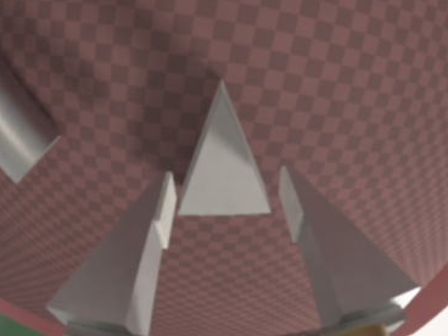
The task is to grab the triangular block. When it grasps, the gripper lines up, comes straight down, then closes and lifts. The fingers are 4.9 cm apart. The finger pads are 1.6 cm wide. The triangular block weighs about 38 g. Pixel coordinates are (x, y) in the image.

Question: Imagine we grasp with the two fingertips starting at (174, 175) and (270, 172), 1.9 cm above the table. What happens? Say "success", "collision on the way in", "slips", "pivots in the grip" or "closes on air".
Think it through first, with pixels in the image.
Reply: Way in: clear.
The fingers overlap it by 0.6 cm from their tips.
Width at the pads: 3.8 cm
Once gripped, the pads press on it about 20° from head-on.
Weight: about 38 g
Center of mass: (223, 168), 0.1 cm horizontally from the middle of where it's gripped
The pads can hold that.
Answer: success
